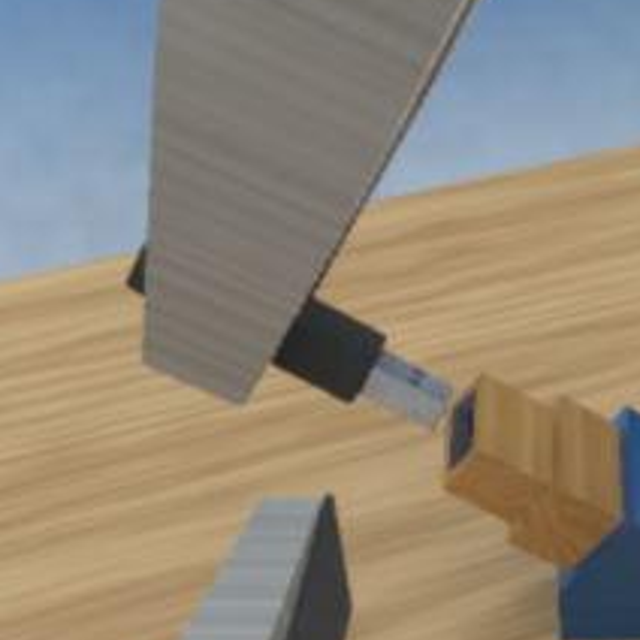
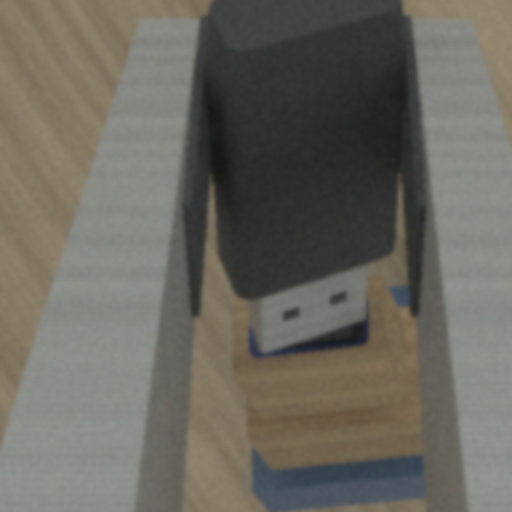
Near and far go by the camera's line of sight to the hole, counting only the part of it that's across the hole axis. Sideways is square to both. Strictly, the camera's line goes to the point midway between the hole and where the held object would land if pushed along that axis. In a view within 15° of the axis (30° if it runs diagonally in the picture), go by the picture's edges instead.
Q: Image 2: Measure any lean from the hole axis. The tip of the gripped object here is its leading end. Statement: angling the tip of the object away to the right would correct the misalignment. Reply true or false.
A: true
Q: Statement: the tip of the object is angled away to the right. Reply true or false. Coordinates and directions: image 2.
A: false
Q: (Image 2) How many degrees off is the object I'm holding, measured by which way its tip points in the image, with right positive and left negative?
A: -17°
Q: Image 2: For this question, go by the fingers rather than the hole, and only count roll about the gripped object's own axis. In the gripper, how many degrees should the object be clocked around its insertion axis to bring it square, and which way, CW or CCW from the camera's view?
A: 22° CW
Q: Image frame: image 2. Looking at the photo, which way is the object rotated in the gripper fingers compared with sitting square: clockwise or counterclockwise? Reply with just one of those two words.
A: counterclockwise
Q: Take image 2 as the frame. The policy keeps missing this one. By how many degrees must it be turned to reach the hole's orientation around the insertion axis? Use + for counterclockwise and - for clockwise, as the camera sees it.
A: -22°
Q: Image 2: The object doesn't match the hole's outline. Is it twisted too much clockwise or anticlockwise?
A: anticlockwise
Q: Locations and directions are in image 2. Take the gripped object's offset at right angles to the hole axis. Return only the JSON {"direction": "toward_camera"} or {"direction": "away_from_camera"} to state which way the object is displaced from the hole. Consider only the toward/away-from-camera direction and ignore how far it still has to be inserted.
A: {"direction": "toward_camera"}
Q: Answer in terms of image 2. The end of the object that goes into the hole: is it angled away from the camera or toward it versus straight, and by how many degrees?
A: Toward the camera, 3°
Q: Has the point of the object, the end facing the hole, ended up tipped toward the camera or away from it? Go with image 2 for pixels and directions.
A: Toward the camera
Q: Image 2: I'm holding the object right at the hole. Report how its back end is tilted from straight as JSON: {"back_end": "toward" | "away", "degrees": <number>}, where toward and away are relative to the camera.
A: {"back_end": "away", "degrees": 3}
